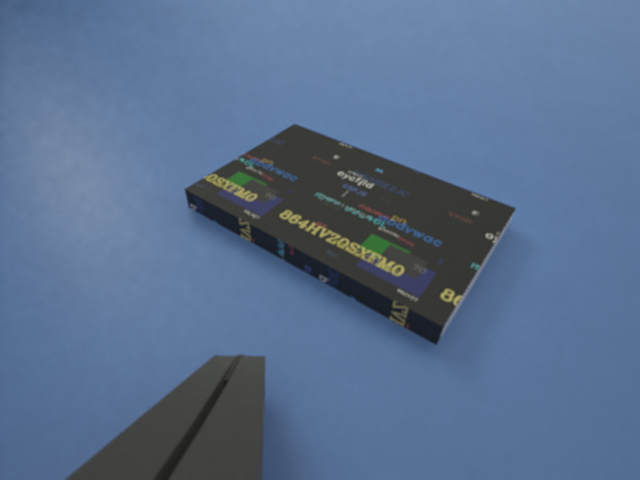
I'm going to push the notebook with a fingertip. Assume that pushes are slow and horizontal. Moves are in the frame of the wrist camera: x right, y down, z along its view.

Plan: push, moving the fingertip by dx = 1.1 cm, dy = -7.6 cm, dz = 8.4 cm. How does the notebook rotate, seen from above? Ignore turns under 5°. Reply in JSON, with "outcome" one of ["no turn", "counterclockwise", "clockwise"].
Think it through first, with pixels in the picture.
The push goes from (240, 368) to (291, 171).
In the picture, it goes mostly up.
The center of mass is at (348, 207).
The push's line passes left of the center of mass.
Pushing up, left of the center of mass, turns it clockwise.
Answer: {"outcome": "clockwise"}
